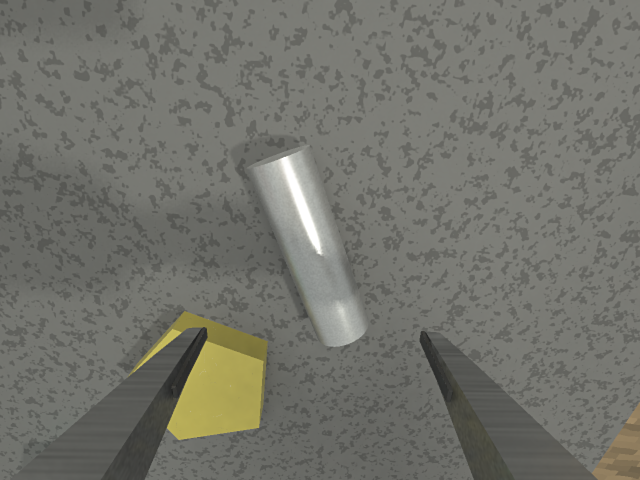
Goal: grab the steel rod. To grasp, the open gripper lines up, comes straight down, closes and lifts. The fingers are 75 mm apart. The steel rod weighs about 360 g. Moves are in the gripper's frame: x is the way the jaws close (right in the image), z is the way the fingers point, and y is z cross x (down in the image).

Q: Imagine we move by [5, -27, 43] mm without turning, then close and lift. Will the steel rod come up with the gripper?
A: Yes

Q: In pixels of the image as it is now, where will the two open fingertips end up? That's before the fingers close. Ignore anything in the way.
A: [242, 220] and [410, 224]

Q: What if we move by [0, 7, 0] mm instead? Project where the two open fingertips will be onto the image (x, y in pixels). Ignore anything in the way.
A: [209, 347] and [417, 351]

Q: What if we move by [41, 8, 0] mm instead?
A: [322, 352] and [528, 355]

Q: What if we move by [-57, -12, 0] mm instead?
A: [34, 298] and [257, 302]

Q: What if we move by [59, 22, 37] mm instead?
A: [359, 324] and [513, 327]

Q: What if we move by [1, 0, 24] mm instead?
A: [228, 296] and [406, 300]

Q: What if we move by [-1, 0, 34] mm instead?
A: [229, 284] and [395, 287]

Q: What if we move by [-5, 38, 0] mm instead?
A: [203, 411] and [393, 414]

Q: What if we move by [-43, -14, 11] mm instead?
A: [95, 279] and [300, 283]
